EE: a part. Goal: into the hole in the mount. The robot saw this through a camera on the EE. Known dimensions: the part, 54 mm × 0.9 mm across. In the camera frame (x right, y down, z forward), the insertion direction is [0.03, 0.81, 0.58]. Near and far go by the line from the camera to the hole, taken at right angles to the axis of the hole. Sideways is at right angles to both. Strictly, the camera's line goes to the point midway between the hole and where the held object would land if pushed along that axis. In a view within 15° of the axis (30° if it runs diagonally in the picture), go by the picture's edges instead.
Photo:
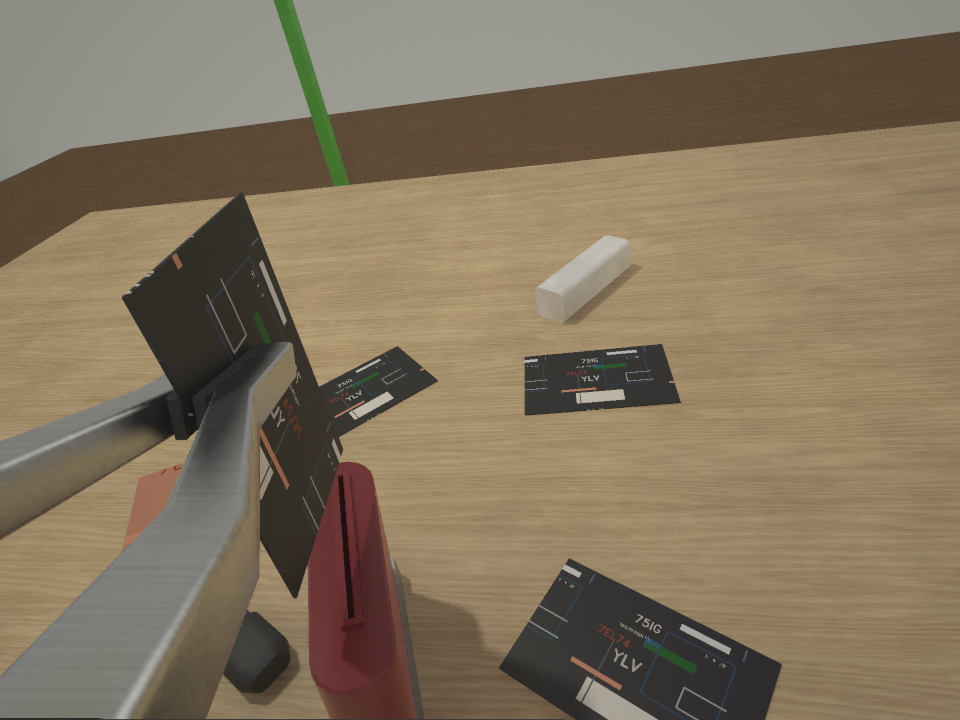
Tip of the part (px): (322, 514)
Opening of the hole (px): (344, 538)
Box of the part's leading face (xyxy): [295, 452, 342, 594]
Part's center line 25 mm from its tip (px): (293, 451)
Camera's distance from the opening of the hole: 19.3 cm
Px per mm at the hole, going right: 3.4
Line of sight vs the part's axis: 47°
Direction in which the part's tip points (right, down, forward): [0.14, 0.82, 0.56]
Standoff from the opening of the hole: 17 mm
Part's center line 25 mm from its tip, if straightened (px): (302, 451)
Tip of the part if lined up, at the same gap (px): (334, 502)

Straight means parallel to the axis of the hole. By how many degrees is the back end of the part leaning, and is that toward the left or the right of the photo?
5°, toward the left.

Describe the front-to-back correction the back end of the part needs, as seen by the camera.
Leaning toward the camera

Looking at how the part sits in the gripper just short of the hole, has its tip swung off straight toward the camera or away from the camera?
Its tip has swung 4° toward the camera.

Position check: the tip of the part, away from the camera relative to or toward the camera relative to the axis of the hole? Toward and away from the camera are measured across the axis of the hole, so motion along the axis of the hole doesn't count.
Toward

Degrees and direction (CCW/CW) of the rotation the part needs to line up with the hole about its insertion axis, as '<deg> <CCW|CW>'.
15 CCW

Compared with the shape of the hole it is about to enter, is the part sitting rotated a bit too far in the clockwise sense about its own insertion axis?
Yes
